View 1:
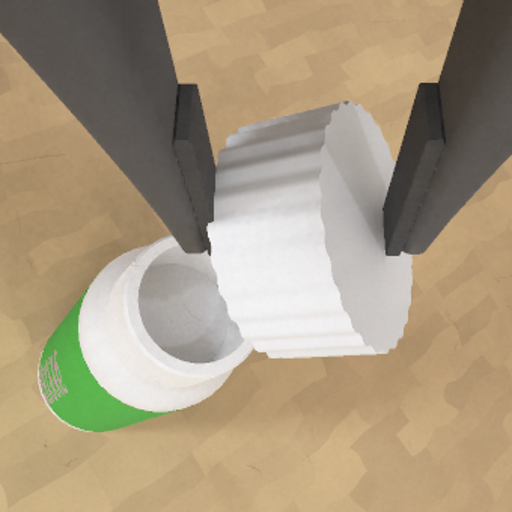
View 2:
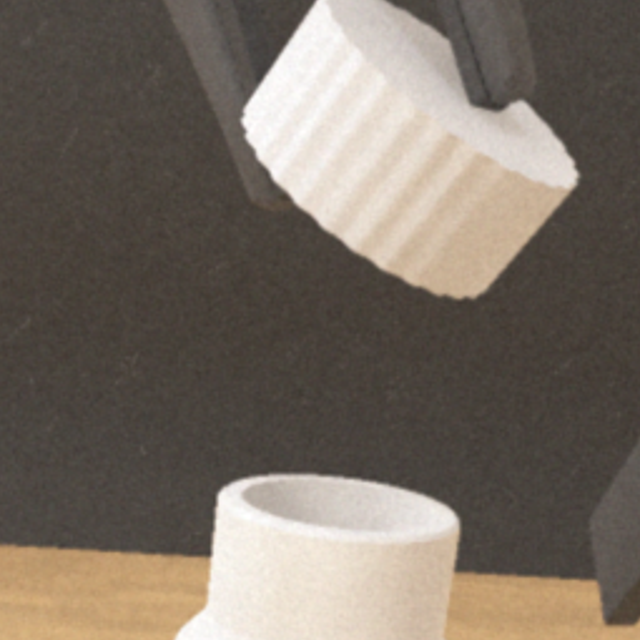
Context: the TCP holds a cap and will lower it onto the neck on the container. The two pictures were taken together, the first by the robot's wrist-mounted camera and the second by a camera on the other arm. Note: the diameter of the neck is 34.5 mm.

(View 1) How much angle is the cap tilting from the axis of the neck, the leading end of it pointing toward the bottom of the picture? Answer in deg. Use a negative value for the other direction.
-3

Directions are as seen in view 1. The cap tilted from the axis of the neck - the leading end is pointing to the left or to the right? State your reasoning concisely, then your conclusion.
Leading end at (274, 239)
10 mm back along its center line: (326, 232)
If it were straight, that would be at (301, 219)
The difference has a component of 30.8 px to the right
At about 5.41 px/mm, that's 30.8 / 5.41 = 5.7 mm
Its back end leans asin(5.7 / 10) = 35° that way, so its leading end points to the left
Answer: left

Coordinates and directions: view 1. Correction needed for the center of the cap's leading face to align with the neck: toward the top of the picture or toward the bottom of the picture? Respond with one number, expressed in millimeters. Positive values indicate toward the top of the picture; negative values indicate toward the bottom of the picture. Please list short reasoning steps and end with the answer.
Leading end at (274, 239), neck at (198, 301)
Gap along the axis ≈ 42.9 mm
Pushed straight on, it lands at (192, 299)
Its miss has a component of 1.5 px toward the top of the picture
Scale that way ≈ 4.22 px/mm
Offset = 1.5 / 4.22 = 0.4 mm
Answer: -0.4
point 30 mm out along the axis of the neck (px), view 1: (252, 264)
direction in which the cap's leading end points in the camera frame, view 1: [-0.88, 0.14, 0.46]
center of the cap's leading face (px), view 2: (367, 196)
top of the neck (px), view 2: (338, 503)
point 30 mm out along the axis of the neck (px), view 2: (365, 293)
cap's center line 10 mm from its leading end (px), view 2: (413, 136)
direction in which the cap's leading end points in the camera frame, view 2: [-0.51, 0.65, 0.56]
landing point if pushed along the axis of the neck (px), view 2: (330, 501)

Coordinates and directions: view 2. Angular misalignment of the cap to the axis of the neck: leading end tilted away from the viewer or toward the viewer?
away

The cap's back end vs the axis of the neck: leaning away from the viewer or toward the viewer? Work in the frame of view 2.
toward
